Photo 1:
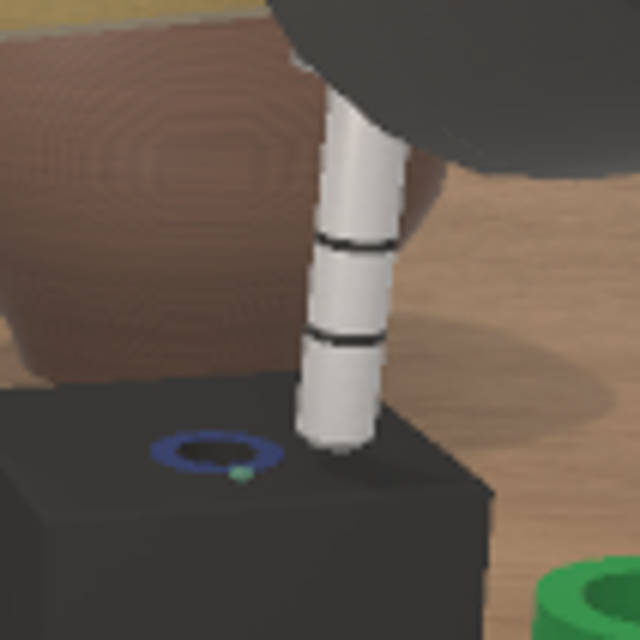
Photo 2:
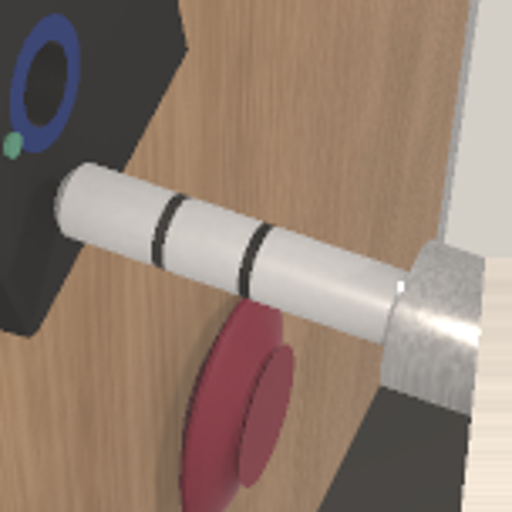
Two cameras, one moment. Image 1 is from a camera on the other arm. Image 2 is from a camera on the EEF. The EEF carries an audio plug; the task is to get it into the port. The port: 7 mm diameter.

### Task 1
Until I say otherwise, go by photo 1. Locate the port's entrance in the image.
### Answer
[217, 452]
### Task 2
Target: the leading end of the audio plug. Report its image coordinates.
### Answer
[333, 441]
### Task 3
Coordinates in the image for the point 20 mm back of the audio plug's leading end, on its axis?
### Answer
[360, 198]
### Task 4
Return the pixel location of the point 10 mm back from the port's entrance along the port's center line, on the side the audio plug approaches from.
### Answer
[220, 334]
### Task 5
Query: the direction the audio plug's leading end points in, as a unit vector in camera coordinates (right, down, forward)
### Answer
[-0.08, 0.88, 0.47]
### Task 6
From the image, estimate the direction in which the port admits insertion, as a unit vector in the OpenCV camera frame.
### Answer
[-0.03, 0.90, 0.44]
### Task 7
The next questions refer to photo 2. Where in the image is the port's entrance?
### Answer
[46, 84]
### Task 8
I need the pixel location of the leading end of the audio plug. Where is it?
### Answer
[68, 195]
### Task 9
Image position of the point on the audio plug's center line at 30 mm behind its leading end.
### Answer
[407, 312]
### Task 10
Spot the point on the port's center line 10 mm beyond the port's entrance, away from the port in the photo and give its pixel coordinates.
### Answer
[165, 116]
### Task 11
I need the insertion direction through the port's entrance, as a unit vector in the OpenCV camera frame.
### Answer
[-0.96, -0.26, 0.07]
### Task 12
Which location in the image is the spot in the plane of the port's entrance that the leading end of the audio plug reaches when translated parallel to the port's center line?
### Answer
[49, 190]
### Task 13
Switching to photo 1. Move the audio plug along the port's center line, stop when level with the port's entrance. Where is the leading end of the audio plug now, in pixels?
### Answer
[332, 460]
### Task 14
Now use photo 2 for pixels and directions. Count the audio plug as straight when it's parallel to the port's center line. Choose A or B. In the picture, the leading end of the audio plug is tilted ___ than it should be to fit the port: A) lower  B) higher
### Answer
B
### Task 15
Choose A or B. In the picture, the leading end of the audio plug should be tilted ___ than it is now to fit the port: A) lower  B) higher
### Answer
A
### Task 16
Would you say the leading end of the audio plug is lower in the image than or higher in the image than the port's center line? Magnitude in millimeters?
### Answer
Lower, 8 mm
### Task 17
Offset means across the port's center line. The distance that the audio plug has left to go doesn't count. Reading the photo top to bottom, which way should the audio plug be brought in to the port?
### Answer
Toward the top
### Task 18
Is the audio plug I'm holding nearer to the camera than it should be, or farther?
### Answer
It's farther than it should be.
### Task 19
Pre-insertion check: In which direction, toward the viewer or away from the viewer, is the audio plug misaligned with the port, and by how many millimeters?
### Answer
Away from the viewer, 5 mm
